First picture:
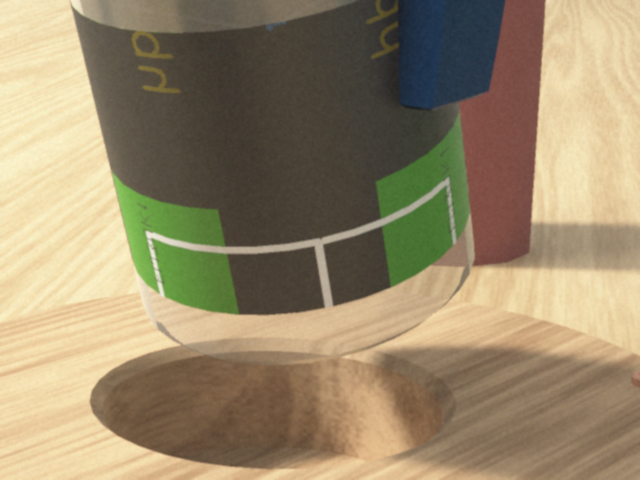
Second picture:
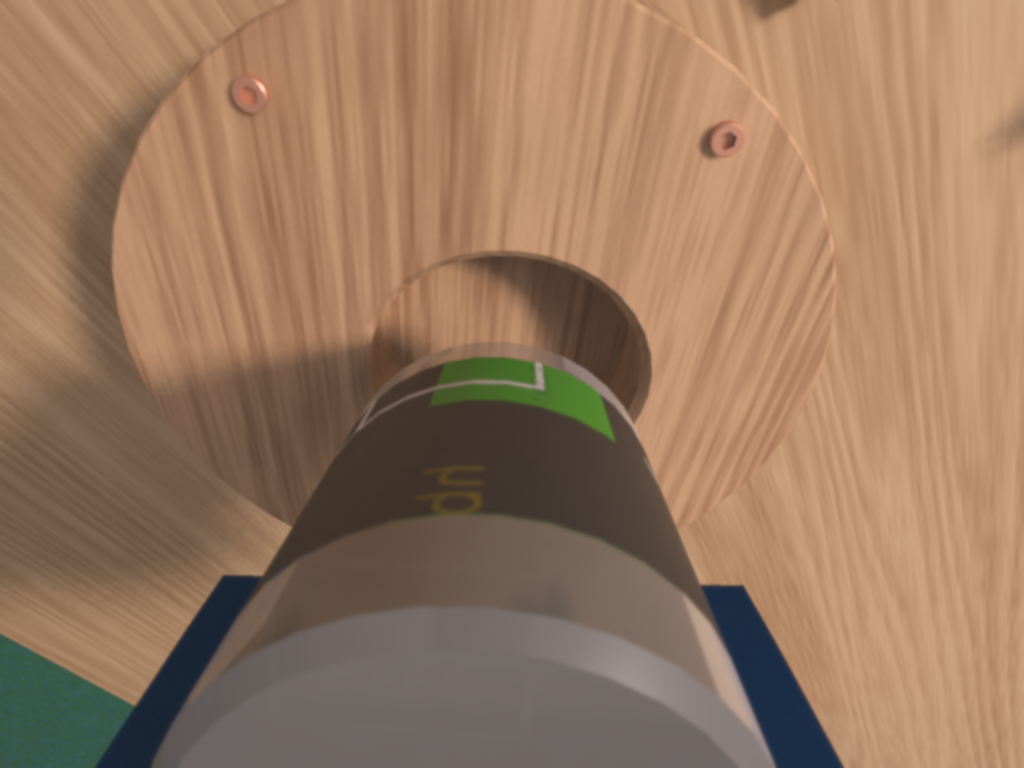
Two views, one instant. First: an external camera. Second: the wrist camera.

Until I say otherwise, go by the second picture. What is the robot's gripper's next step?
Tilt the gripped can's tail end 18° away from the camera, pivoting on its leading end. Move the gripped can 0.9 mm right and 7.7 mm toward the camera. Then slide it straight in.
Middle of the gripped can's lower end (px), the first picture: (308, 275)
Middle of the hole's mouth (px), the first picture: (273, 395)
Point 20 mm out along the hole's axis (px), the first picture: (276, 281)
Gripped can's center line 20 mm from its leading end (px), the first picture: (290, 170)
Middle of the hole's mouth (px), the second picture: (504, 384)
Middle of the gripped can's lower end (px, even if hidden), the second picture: (496, 478)
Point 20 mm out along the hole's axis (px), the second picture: (501, 451)
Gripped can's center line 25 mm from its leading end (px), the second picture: (489, 559)
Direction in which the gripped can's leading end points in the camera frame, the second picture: [0.02, -0.35, 0.94]
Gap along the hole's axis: 19.6 mm
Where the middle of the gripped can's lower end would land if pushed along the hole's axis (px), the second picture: (498, 411)
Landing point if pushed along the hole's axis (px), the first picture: (305, 384)

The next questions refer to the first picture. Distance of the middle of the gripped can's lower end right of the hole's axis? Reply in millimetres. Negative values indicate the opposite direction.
5.4

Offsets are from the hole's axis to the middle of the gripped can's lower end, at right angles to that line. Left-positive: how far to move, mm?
5.4 mm
